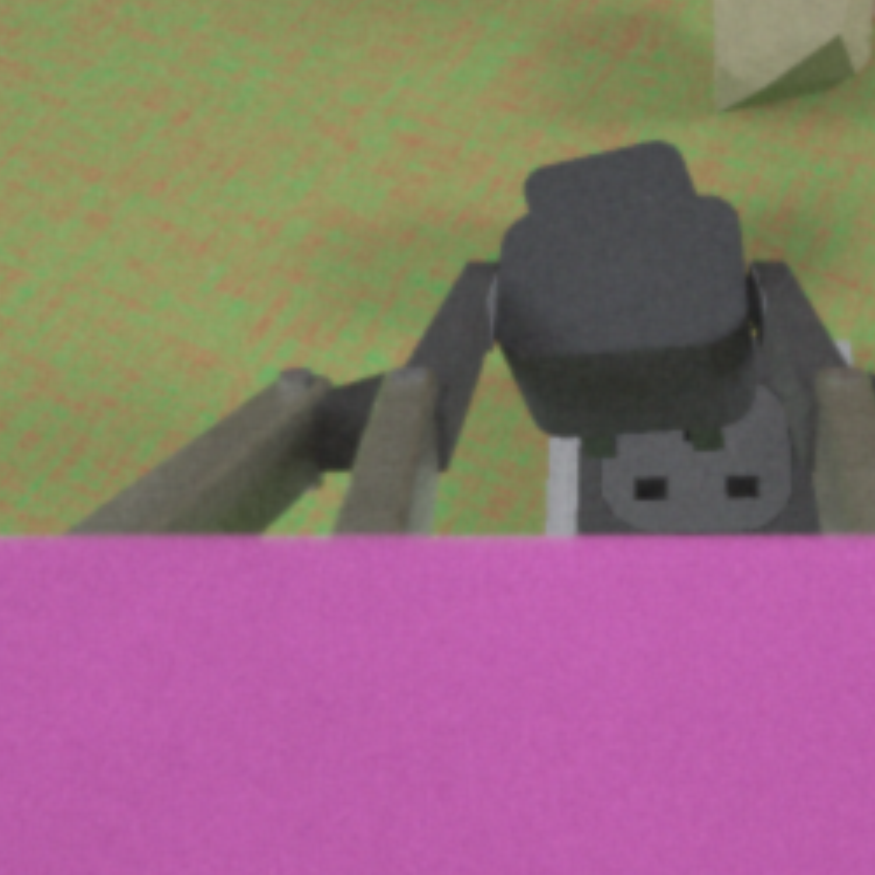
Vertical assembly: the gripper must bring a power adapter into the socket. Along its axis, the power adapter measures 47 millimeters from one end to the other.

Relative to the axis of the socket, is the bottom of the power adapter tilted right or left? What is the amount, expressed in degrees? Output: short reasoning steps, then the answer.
Bottom at (654, 407)
30 mm back along its center line: (632, 326)
If it were straight, that would be at (649, 333)
The difference has a component of 16.6 px left
At about 5.35 px/mm, that's 16.6 / 5.35 = 3.1 mm
Its rear end leans asin(3.1 / 30) = 6° that way, so its bottom points right
Answer: Right, 6 deg

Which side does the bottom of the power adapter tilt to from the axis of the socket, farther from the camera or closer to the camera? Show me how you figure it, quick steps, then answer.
If it were straight, the power adapter would be seen about 27° from end-on
It's seen about 31° from end-on
Its rear end leans 31 - 27 = 4° farther from the camera, so its bottom points closer to the camera
Answer: Closer

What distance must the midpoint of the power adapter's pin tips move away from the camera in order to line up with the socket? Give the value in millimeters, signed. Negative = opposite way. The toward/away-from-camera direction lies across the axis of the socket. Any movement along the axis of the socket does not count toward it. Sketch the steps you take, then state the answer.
Bottom at (654, 407), socket at (695, 450)
Gap along the axis ≈ 37.8 mm
Pushed straight in, it lands at (660, 478)
Its miss has a component of 26.9 px closer to the camera
Scale that way ≈ 3.83 px/mm
Offset = 26.9 / 3.83 = 7.0 mm
Answer: +7.0

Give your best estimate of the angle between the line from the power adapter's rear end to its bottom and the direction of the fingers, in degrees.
56 deg

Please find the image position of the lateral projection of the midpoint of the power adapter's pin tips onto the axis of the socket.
(695, 376)
